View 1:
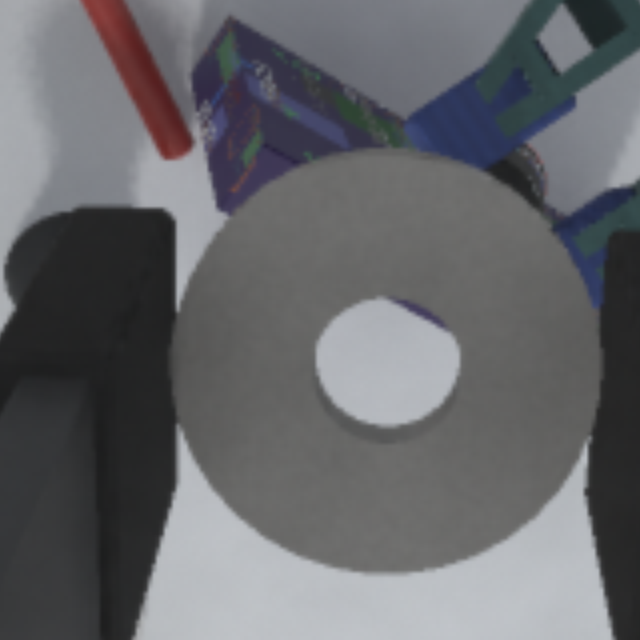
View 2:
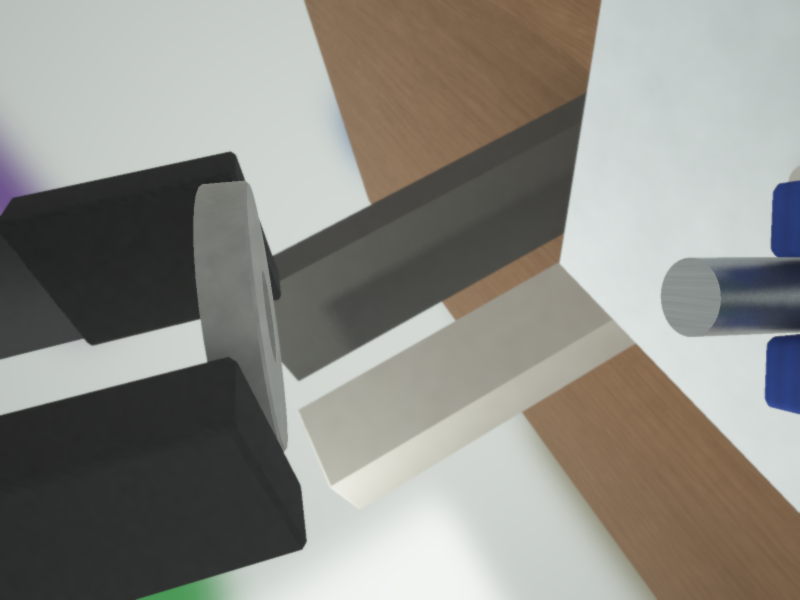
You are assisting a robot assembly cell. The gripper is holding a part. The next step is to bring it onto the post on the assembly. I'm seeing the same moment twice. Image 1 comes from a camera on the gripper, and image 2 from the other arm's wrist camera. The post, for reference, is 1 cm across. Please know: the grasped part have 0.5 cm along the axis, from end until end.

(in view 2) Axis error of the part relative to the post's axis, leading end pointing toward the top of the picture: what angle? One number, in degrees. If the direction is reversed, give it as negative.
7
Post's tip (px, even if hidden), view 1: (457, 248)
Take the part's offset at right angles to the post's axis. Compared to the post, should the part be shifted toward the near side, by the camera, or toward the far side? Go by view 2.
Toward the near side, 3.8 mm.
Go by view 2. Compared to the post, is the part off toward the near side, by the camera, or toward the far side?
Toward the far side, 3.8 mm.
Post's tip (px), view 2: (688, 297)
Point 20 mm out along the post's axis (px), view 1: (445, 269)
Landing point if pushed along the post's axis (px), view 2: (667, 305)
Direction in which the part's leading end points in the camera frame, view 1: [-0.05, -0.26, 0.96]
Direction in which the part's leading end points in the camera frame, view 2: [0.97, -0.14, 0.20]
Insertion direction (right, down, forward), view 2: [0.98, -0.02, 0.19]
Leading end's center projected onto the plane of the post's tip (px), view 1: (434, 279)
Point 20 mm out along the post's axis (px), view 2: (539, 301)
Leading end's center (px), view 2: (269, 316)
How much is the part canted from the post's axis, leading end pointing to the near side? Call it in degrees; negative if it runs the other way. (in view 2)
-1
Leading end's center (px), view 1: (388, 356)
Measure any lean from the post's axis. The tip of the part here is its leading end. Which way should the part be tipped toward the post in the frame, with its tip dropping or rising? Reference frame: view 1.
dropping
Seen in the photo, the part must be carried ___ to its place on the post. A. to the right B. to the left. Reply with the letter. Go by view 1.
A
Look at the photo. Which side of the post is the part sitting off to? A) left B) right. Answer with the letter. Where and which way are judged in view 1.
A
